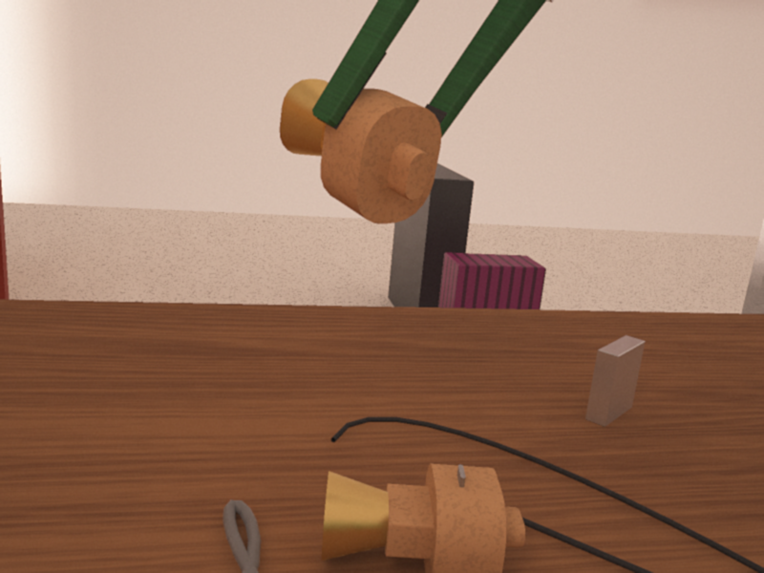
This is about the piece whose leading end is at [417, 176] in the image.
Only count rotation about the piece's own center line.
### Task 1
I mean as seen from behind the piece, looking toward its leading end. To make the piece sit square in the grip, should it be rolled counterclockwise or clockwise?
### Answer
counterclockwise

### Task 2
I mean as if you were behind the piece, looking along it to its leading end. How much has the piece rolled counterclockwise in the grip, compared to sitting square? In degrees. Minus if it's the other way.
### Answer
-32

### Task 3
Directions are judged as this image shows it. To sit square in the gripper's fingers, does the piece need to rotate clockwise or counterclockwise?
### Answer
clockwise
